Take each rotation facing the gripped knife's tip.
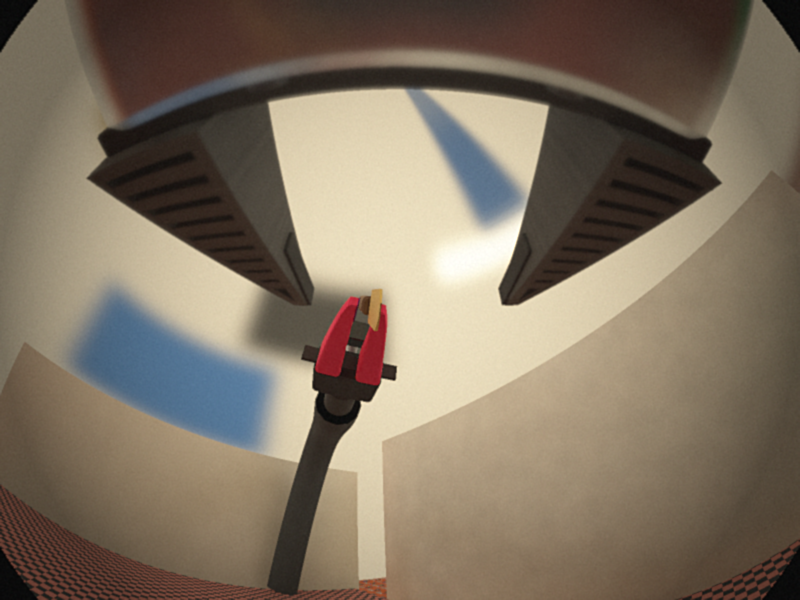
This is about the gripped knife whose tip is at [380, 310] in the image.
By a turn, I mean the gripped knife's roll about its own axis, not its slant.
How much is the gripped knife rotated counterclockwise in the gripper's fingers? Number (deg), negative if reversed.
7
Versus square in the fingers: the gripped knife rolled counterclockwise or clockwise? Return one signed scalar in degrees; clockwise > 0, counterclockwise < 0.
-7
